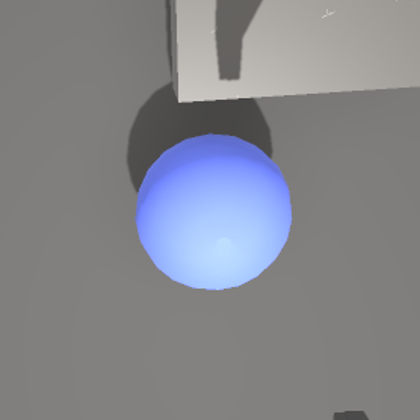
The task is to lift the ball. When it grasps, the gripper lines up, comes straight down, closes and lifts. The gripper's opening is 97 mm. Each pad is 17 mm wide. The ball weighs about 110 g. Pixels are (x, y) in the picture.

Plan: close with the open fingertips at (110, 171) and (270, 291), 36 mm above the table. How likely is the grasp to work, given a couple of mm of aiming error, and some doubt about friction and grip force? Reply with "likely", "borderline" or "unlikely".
likely
